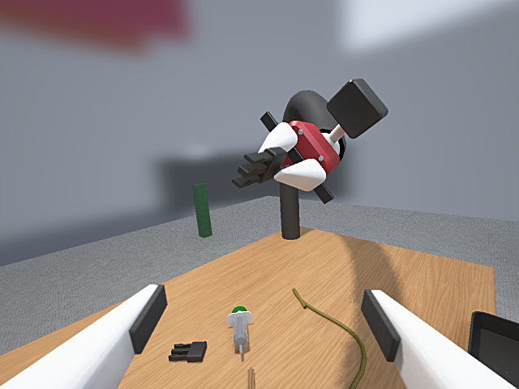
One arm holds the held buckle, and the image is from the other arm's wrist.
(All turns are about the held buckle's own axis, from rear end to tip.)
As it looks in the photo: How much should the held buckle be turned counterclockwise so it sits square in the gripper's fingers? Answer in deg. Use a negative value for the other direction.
-18
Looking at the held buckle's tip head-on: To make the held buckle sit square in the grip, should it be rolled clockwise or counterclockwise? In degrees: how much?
Clockwise, 18°
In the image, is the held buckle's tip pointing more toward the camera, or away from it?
Toward
